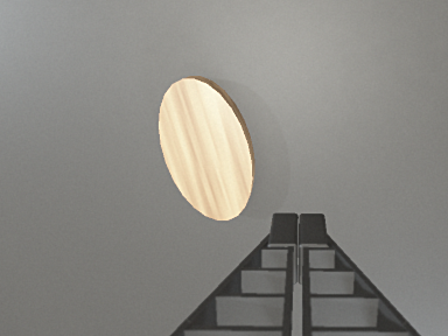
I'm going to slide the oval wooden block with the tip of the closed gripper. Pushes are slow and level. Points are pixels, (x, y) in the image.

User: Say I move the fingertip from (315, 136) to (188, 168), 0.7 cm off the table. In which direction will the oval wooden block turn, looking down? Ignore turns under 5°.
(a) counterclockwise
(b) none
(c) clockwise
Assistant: c
